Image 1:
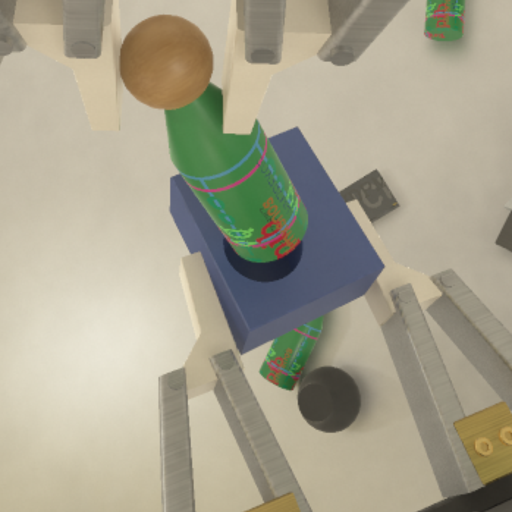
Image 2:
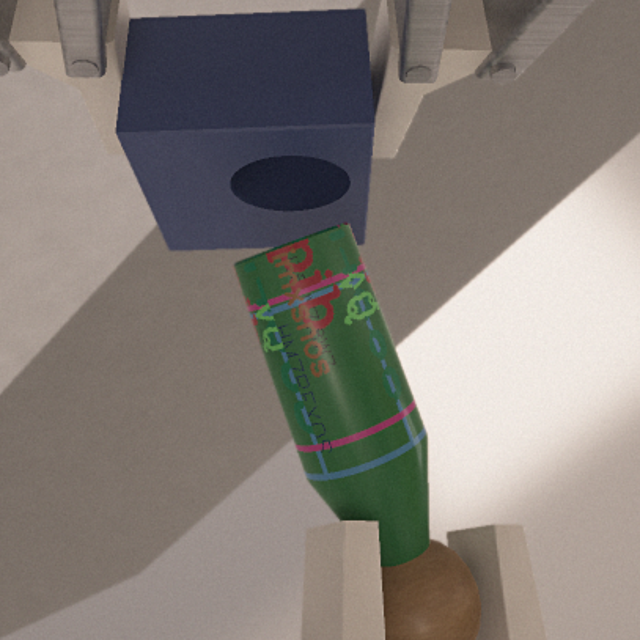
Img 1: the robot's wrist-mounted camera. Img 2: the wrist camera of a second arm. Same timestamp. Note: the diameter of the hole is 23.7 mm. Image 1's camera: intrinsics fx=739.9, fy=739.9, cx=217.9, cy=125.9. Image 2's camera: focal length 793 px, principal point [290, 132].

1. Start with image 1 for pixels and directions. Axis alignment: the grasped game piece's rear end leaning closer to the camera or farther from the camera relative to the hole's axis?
farther
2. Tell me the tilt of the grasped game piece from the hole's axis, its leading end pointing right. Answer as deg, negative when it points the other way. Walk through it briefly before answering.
Leading end at [268, 227]
50 mm back along its center line: [197, 111]
If it were straight, that would be at [296, 137]
The difference has a component of 104.6 px left
At about 4.34 px/mm, that's 104.6 / 4.34 = 24.1 mm
Its rear end leans asin(24.1 / 50) = 29° that way, so its leading end points right
Answer: 29
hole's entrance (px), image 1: [263, 243]
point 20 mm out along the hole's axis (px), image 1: [271, 215]
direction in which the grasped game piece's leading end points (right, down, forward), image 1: [0.38, 0.63, 0.67]
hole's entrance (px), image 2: [290, 185]
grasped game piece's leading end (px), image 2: [290, 242]
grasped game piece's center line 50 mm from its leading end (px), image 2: [385, 507]
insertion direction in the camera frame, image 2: [-0.02, -0.86, 0.52]
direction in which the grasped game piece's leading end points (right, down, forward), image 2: [-0.34, -0.93, 0.15]
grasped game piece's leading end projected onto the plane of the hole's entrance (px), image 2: [289, 184]
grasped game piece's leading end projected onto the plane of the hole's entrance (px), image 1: [263, 243]
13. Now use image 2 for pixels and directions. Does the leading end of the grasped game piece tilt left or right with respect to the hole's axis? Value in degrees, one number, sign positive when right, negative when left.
-19
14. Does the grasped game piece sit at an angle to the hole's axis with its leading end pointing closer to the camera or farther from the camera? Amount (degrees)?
closer, 22 degrees
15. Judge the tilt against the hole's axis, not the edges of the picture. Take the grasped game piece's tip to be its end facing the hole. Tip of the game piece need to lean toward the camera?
No
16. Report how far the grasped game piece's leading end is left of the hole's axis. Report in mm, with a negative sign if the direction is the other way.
0.1
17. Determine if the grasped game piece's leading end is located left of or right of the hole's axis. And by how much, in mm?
left, 0.1 mm
